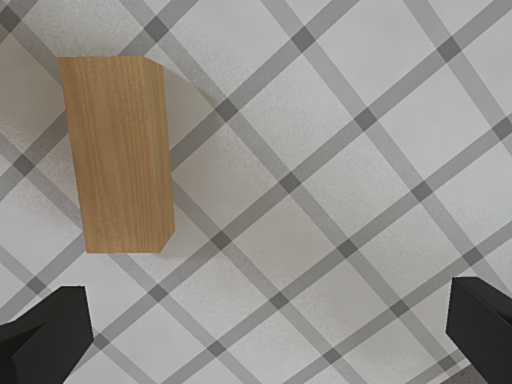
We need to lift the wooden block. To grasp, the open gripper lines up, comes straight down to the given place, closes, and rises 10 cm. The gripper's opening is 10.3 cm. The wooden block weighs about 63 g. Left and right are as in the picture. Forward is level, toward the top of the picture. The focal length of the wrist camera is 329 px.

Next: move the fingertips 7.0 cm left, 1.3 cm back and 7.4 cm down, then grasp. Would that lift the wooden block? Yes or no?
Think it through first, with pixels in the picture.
Open fingertips: (30, 249) and (228, 244)
Their height above the table: 2.4 cm
Way in: clear.
The fingers overlap it by 0.7 cm from their tips.
Width at the pads: 3.6 cm
Once gripped, the pads press on it head-on.
Weight: about 63 g
Center of mass: (125, 157), 4.3 cm horizontally from the middle of where it's gripped
The pads can hold that.
Answer: Yes

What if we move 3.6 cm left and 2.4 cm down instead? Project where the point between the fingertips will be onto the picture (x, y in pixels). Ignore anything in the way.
(164, 269)

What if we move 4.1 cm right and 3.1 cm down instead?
(373, 261)

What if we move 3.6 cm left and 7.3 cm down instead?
(192, 224)
